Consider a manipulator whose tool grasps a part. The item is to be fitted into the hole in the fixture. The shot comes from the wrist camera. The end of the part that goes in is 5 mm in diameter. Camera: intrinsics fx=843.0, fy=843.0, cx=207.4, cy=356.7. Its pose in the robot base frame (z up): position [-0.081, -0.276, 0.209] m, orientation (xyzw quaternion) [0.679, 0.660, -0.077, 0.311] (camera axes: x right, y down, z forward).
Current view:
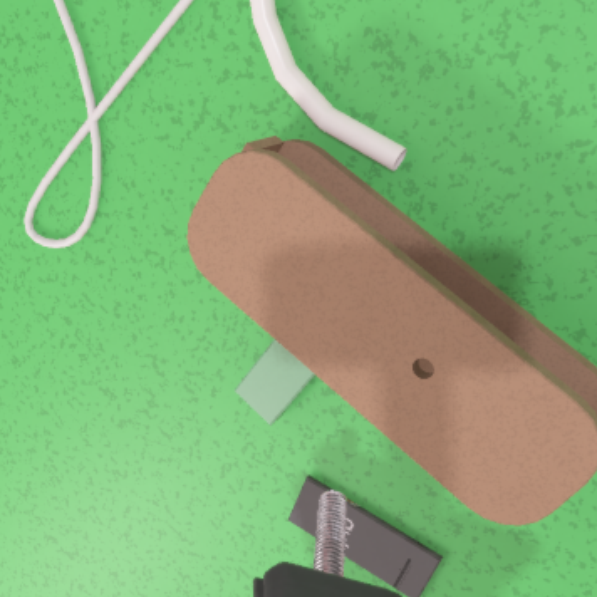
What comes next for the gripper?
Swing the part's back end 21° left and 10° up in the image, pivoting on its tip. Shift the part 3.7 mm left and 2.1 mm up in the image. Then guide it straight in.

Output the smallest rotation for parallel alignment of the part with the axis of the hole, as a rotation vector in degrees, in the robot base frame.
[19, -13, 0]

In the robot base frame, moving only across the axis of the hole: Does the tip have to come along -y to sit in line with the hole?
Yes

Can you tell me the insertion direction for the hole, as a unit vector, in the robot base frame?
[0.00, 0.00, -1.00]

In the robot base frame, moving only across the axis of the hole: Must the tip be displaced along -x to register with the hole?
Yes

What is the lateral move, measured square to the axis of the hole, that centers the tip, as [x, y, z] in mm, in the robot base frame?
[-2.5, -3.4, 0.0]

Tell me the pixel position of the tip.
(333, 499)

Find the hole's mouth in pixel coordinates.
(423, 368)

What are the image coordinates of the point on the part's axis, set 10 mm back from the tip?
(330, 540)

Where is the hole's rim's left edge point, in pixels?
(412, 366)

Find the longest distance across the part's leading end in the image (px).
27

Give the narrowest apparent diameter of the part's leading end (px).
21

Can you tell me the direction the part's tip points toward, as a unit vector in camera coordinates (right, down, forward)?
[0.17, -0.53, 0.83]

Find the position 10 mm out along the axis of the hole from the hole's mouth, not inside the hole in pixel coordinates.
(409, 383)

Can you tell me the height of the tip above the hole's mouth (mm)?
61.9

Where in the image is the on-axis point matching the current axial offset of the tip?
(314, 484)

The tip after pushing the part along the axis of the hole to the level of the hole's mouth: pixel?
(437, 379)

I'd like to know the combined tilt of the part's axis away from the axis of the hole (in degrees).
23
